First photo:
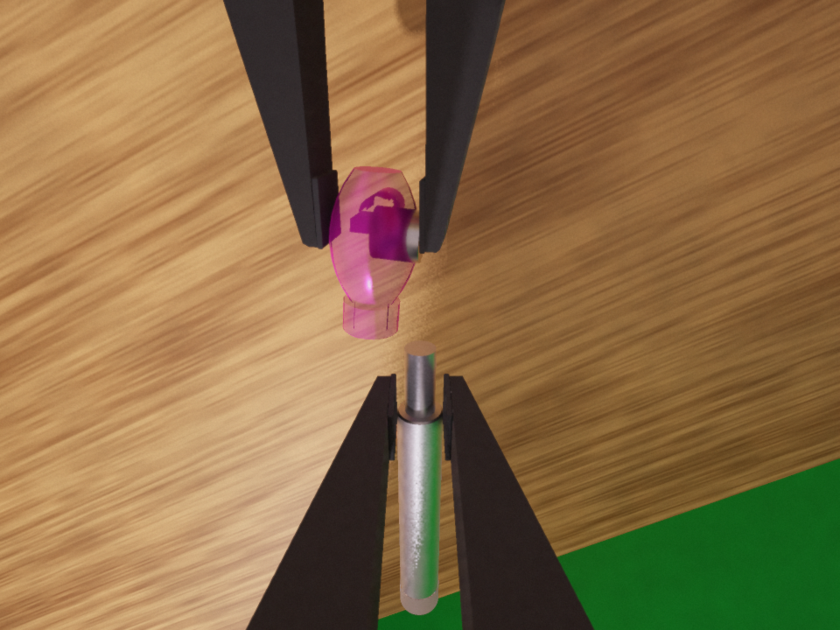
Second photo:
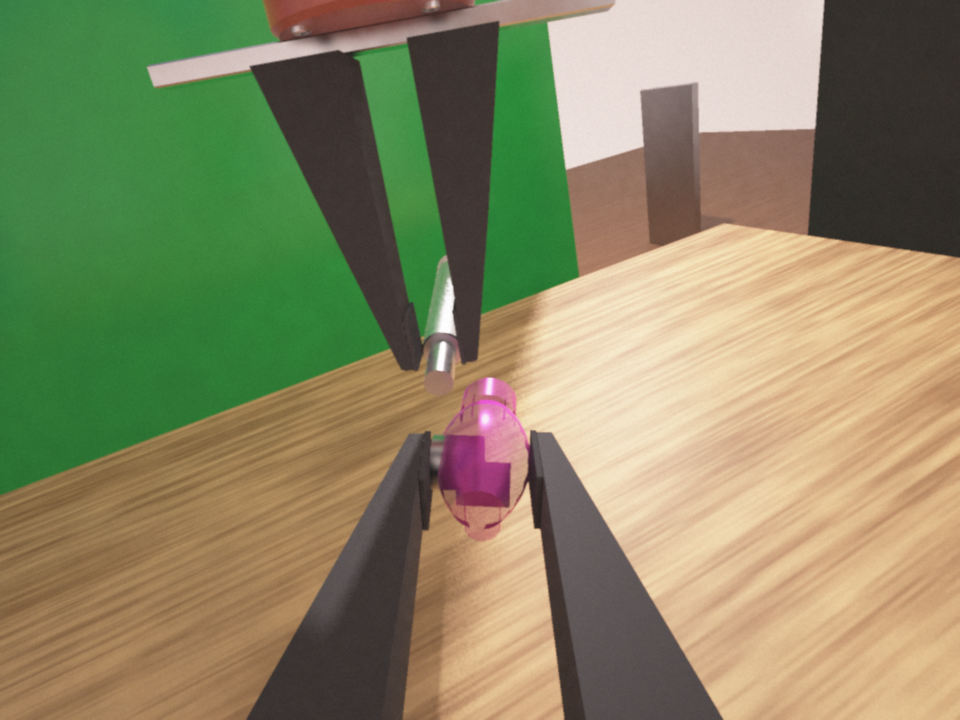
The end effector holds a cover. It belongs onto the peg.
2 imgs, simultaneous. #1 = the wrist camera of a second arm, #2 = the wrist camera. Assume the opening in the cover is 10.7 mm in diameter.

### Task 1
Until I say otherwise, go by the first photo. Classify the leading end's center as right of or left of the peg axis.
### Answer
Left

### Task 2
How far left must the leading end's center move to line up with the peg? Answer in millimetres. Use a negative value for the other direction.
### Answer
-15.4

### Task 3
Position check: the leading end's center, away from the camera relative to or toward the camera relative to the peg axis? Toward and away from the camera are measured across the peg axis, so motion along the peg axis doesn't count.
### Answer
Away

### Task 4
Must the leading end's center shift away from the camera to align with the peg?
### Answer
No

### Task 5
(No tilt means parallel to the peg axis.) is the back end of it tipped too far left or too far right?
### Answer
right

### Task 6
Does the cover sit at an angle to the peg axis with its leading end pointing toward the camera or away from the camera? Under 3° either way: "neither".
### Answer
neither
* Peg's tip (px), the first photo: x=420, y=348
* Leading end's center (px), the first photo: x=370, y=327
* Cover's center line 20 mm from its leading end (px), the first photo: x=373, y=267
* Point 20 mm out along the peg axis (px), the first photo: x=420, y=287
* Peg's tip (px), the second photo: x=438, y=383
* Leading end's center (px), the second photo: x=489, y=400
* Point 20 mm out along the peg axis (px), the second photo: x=434, y=417
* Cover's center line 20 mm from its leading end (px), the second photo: x=485, y=438
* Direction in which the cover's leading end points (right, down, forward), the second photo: [0.07, -0.50, 0.86]
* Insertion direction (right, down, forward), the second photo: [0.00, -0.48, 0.88]
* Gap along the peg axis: 3.5 mm
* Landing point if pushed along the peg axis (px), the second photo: x=489, y=394
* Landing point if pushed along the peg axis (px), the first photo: x=371, y=337

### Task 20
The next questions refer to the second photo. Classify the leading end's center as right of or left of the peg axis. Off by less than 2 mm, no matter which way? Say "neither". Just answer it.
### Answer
Right

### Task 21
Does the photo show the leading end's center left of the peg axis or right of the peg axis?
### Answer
Right

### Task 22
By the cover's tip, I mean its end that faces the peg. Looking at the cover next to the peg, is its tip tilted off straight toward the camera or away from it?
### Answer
Its tip is tilted off toward the camera.

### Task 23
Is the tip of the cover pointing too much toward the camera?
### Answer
Yes
